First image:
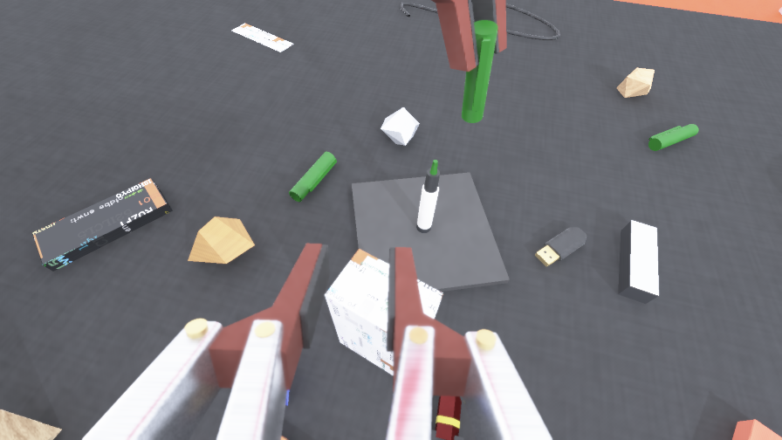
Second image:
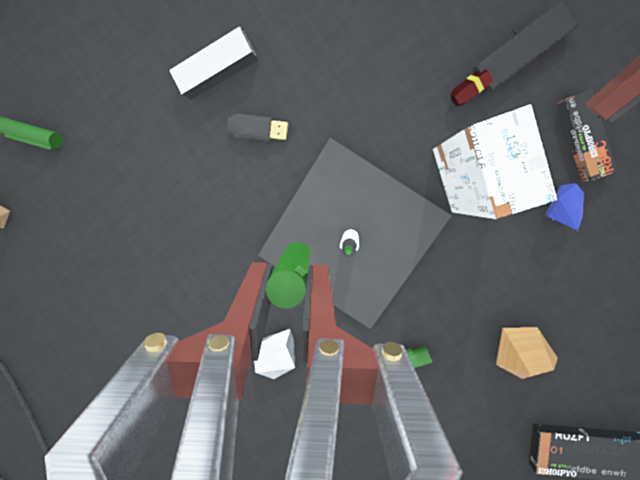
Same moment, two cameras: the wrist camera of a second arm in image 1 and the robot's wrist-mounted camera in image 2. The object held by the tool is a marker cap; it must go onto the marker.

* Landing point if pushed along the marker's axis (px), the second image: [304, 247]

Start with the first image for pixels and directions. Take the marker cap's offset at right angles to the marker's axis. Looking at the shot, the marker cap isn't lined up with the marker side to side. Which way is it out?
Right
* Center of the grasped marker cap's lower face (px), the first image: [472, 116]
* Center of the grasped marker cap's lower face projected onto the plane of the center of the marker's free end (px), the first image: [464, 146]
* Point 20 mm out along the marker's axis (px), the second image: [347, 259]
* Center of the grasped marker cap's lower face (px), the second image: [296, 254]
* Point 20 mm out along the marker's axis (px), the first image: [440, 136]
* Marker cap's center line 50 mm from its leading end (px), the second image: [286, 287]

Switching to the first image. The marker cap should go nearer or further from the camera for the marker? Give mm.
Nearer, 18.0 mm.
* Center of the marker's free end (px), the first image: [435, 161]

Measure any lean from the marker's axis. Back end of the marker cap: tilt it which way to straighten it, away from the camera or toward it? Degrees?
Away from the camera, 4°

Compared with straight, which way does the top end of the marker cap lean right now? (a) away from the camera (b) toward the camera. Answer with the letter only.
b
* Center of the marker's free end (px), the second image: [348, 252]
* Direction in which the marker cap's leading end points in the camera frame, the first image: [0.09, 0.53, 0.84]

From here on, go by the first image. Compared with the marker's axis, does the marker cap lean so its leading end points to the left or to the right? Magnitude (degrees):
Right, 5 degrees

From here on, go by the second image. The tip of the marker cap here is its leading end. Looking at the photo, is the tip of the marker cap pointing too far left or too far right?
It's pointing too far left.

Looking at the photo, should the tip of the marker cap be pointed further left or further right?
It should be pointed further right.
